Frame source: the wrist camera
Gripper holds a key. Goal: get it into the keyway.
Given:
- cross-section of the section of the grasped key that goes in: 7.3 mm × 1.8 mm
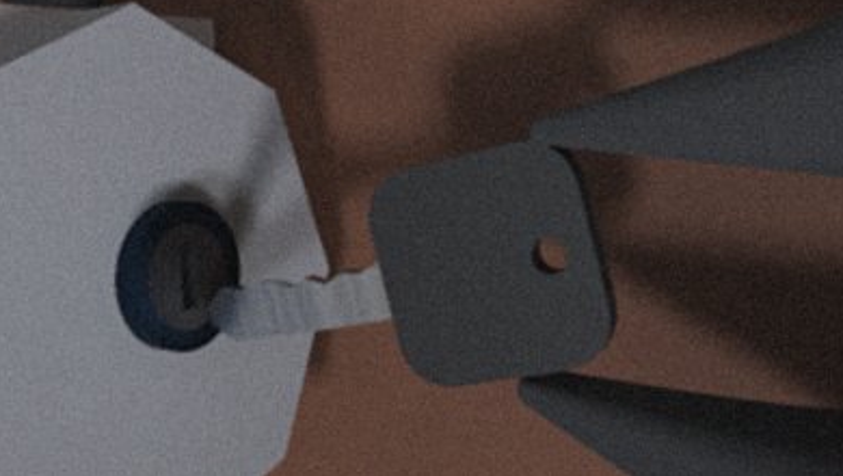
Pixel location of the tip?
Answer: (214, 314)

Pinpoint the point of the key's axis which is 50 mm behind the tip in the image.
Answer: (594, 244)

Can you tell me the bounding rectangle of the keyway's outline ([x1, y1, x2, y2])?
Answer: [180, 243, 196, 310]

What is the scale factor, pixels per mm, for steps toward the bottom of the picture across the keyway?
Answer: 8.1

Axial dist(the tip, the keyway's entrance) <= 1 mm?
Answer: yes

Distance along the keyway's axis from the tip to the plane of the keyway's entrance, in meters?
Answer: 0.0004 m

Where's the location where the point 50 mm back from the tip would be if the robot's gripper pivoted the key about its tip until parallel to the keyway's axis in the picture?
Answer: (585, 342)

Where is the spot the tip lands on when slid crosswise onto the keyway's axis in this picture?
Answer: (191, 277)

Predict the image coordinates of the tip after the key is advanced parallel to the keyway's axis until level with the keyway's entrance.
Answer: (211, 313)

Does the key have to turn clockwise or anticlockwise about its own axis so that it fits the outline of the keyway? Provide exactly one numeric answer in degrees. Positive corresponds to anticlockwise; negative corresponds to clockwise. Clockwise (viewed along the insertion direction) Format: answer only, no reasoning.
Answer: -7

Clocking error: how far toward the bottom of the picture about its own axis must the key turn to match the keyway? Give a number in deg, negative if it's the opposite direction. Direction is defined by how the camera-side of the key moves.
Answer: -7

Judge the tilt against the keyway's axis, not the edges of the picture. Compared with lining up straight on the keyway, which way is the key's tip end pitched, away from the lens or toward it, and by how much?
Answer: Toward the lens, 4°

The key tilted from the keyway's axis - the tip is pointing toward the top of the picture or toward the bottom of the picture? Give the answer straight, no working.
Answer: down

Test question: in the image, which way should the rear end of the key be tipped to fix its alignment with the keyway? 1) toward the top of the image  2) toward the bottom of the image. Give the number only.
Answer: 2

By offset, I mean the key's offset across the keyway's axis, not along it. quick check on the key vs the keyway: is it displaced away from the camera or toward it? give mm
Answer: away from the camera, 4.8 mm

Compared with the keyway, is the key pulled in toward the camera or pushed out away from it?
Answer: Pushed out

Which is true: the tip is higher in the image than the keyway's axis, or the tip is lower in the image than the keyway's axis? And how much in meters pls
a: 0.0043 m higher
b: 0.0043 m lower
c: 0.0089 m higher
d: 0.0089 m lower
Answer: b

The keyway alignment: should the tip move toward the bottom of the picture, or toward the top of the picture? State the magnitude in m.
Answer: up, 0.0043 m
